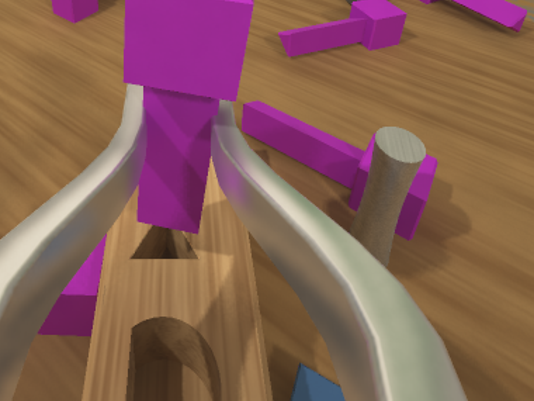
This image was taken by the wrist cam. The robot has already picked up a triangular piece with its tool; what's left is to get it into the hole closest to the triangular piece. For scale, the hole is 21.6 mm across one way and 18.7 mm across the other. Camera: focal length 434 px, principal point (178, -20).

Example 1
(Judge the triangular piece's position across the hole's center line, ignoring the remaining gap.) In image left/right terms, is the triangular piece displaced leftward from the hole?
No
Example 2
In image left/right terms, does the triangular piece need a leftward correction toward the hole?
Yes
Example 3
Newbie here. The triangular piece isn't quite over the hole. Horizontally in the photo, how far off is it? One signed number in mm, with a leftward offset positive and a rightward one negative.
-1.7 mm
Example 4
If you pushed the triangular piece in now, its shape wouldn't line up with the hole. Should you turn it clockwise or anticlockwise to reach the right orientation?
Turn it anticlockwise.
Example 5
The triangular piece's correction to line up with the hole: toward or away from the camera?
Away
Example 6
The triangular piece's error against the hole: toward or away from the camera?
Toward
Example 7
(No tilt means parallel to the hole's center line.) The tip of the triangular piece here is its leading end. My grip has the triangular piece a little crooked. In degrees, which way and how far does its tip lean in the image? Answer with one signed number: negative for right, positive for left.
4.3°
